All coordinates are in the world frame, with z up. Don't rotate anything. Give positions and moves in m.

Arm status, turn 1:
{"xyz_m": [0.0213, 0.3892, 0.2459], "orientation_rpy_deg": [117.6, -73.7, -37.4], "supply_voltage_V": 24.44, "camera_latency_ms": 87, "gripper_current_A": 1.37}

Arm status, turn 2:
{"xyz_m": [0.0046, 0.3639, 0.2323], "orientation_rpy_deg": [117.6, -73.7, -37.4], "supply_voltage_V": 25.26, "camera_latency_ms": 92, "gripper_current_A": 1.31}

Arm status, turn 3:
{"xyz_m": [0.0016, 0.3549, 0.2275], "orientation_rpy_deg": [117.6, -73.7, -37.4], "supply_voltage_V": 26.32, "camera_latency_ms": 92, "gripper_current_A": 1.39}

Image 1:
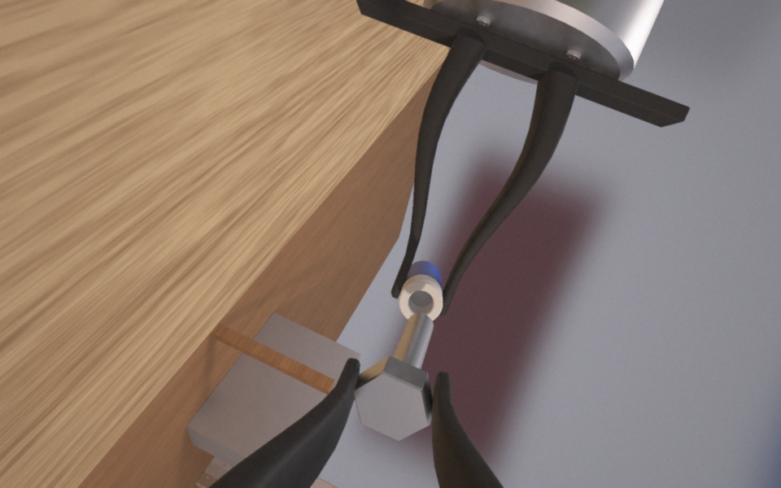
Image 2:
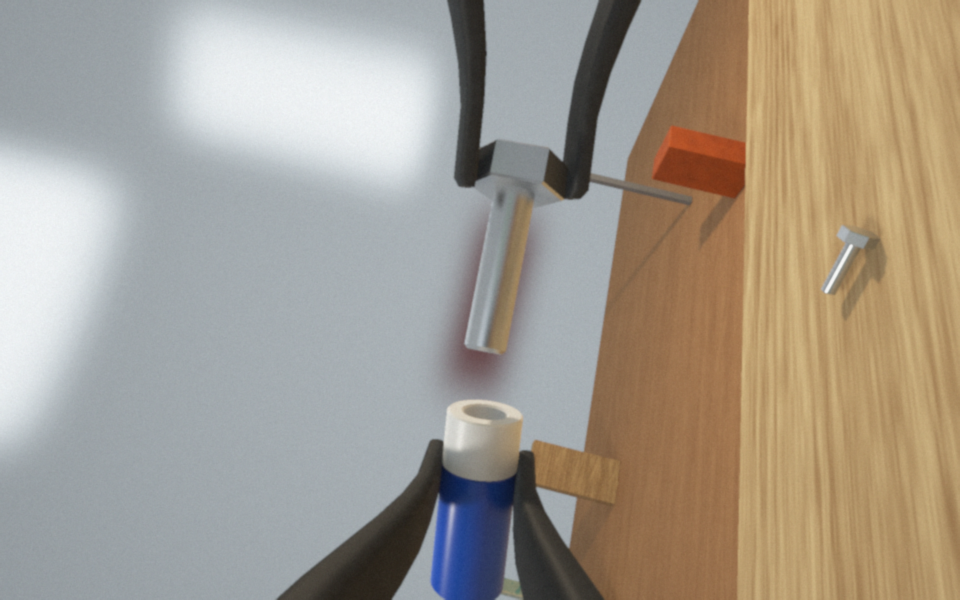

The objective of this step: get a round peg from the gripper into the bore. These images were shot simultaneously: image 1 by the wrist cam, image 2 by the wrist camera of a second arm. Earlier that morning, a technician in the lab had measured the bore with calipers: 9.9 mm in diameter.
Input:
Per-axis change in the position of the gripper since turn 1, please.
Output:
[-0.0197, -0.0343, -0.0184]
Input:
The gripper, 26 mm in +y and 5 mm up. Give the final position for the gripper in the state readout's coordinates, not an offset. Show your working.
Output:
Now at [0.0016, 0.3549, 0.2275]
Move by [0.0000, 0.0260, 0.0050]
x: 0.0016 + 0.0000 = 0.0016
y: 0.3549 + 0.0260 = 0.3809
z: 0.2275 + 0.0050 = 0.2325
Final answer: [0.0016, 0.3809, 0.2325]
